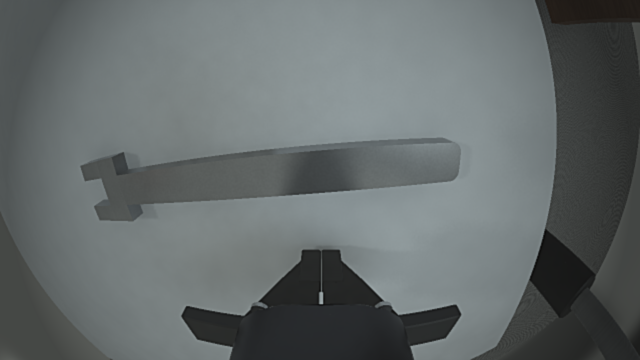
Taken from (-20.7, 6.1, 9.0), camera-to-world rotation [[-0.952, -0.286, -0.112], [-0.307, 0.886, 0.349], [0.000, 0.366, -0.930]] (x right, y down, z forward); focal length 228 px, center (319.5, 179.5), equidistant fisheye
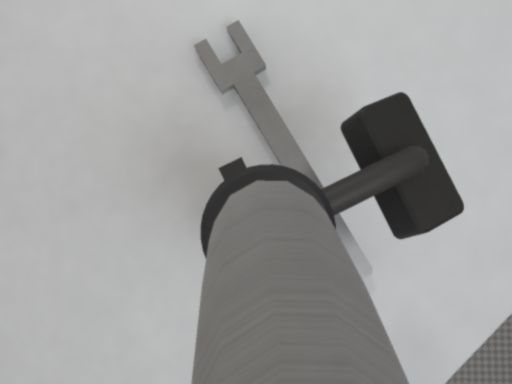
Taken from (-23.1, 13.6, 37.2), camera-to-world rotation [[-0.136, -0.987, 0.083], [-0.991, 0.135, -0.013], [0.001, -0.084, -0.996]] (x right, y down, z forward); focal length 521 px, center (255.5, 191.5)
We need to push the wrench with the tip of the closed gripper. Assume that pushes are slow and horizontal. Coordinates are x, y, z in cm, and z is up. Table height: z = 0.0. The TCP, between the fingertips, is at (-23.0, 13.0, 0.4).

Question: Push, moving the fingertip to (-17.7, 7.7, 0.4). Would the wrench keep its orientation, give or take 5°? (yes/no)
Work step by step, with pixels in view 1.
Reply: The push goes from (321, 255) to (232, 112).
In view 1, it goes mostly up.
The center of mass is at (202, 178).
The push's line passes right of the center of mass.
Pushing up, right of the center of mass, turns it counterclockwise.
Answer: no
